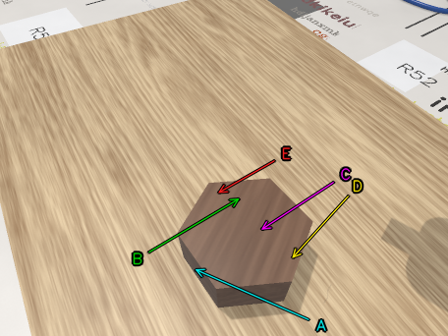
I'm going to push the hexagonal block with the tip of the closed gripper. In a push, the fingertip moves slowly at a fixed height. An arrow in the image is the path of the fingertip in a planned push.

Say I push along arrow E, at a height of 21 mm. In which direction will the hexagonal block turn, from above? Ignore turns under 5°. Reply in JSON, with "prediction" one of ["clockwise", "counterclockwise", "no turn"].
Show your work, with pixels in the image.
The push goes from (274, 160) to (219, 192).
In the image, it goes mostly left.
The center of mass is at (245, 240). Projected to the push's height, it's at (245, 233).
The push's line passes above the center of mass.
Pushing left, above the center of mass, turns it counterclockwise.
Answer: {"prediction": "counterclockwise"}
